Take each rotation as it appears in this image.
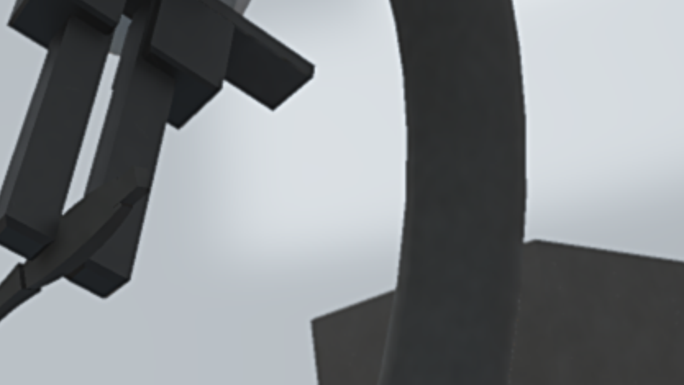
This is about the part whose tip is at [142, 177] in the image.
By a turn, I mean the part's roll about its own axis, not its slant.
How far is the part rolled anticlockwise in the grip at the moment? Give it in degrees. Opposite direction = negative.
23

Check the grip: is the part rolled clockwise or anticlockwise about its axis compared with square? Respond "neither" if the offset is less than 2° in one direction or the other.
anticlockwise
